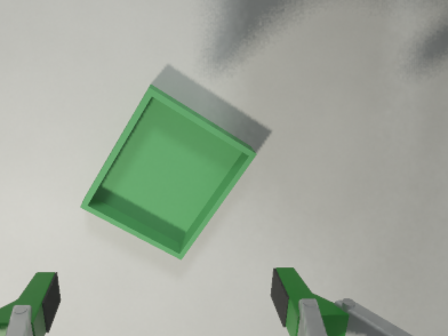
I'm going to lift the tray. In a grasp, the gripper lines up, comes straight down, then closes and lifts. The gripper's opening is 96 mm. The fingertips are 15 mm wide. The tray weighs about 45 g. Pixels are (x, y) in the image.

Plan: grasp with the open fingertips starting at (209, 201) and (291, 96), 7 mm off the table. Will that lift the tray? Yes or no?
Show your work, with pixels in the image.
Way in: a finger hits the tray at (216, 211).
Answer: No
